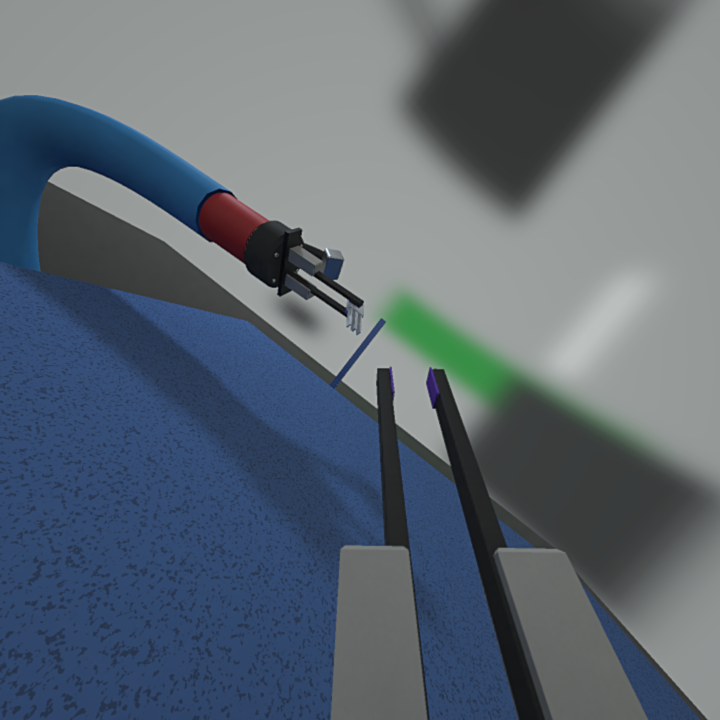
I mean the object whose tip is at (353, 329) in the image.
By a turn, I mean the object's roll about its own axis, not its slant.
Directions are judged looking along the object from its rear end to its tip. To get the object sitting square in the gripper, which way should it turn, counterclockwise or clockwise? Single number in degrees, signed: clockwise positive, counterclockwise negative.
27

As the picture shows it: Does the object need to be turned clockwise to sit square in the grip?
No
